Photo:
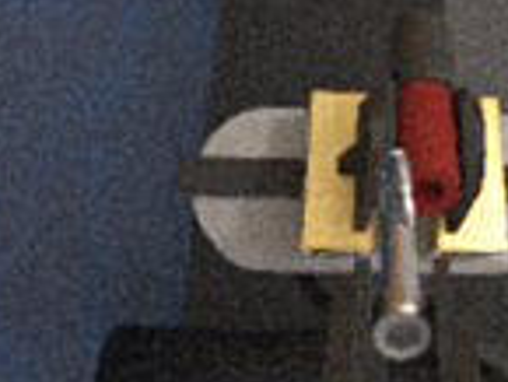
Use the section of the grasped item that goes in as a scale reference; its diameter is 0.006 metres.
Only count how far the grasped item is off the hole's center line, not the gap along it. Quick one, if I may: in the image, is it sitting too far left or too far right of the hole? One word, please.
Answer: left

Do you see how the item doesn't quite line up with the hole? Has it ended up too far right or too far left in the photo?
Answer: It's ended up too far left.

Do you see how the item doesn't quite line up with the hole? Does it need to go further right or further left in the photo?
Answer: It needs to go further right.

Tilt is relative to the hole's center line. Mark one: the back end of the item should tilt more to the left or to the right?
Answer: left

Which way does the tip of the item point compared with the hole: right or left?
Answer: Left

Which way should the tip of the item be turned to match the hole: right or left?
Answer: Right

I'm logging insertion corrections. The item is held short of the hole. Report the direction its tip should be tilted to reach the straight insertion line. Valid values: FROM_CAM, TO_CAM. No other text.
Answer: TO_CAM

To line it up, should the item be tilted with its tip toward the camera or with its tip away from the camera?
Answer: Tilt it 11° with its tip toward the camera.

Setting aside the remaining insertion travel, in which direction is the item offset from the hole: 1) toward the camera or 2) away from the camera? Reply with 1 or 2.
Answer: 1

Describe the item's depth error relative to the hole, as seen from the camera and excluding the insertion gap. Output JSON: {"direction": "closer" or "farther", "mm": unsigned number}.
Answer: {"direction": "closer", "mm": 9.8}
